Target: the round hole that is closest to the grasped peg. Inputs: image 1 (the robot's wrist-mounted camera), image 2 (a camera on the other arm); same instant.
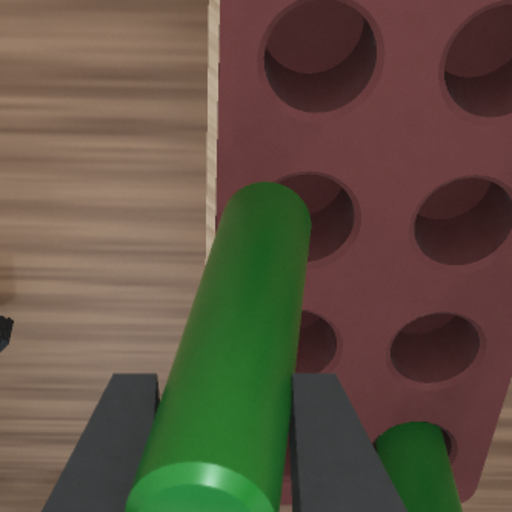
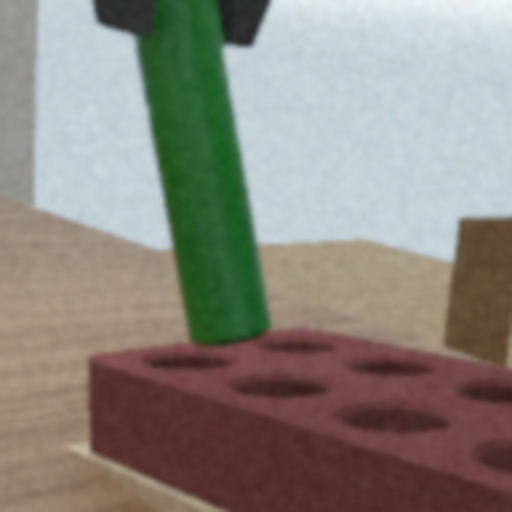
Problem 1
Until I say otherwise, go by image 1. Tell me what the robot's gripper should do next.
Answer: Tilt the grasped peg's tail end 6 degrees to the right and 8 degrees away from the viewer, pivoting on its tip. Move the grasped peg 9.1 mm to the right and 8.2 mm away from the viewer. Then push it straight in.
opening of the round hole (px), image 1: (305, 223)
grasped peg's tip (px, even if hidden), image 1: (266, 222)
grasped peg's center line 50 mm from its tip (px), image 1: (244, 324)
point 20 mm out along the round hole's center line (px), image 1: (311, 266)
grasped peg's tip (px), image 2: (232, 339)
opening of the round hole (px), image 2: (281, 384)
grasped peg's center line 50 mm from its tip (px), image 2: (195, 135)
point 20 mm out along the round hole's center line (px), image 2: (282, 305)
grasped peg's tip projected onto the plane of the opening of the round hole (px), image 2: (232, 385)
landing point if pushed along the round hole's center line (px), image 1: (265, 197)
